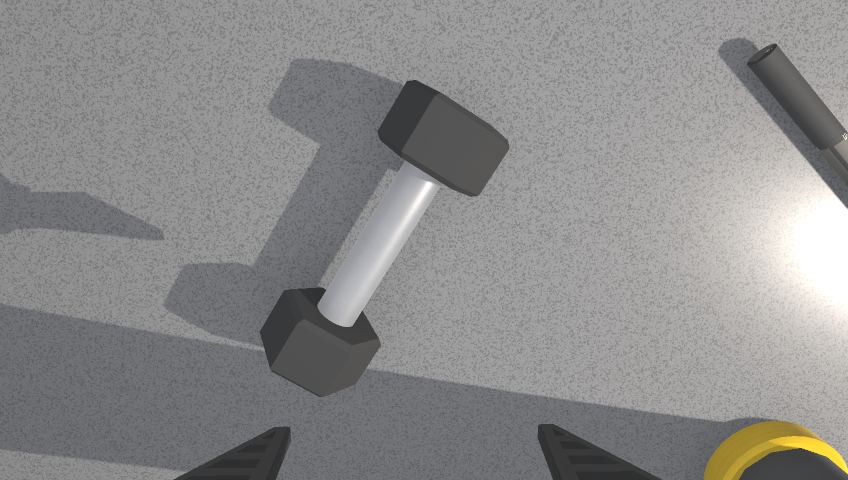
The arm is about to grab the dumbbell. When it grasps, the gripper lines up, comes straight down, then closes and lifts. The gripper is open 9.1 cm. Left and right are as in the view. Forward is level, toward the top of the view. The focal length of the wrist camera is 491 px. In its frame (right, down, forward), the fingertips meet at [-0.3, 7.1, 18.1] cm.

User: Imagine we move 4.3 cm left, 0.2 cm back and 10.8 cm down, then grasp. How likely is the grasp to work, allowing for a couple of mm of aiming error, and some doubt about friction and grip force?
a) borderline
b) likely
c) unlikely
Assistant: a
